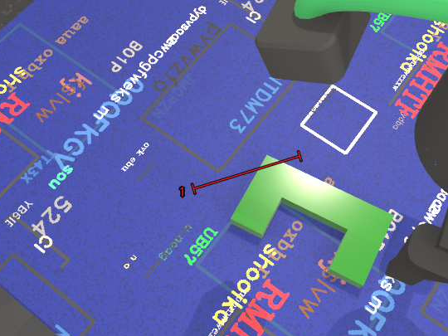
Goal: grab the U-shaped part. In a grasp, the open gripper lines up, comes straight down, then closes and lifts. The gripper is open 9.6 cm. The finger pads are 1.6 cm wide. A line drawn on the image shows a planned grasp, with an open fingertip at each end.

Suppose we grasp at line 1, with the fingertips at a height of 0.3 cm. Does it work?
No
